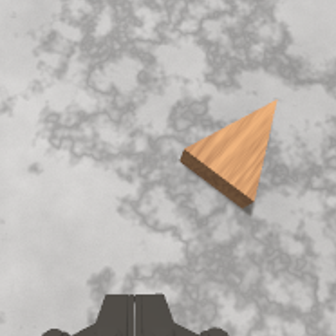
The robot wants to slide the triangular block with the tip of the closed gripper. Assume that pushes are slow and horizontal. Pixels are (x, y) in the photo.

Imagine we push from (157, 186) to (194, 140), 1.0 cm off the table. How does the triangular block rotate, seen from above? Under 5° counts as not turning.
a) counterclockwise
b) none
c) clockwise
c
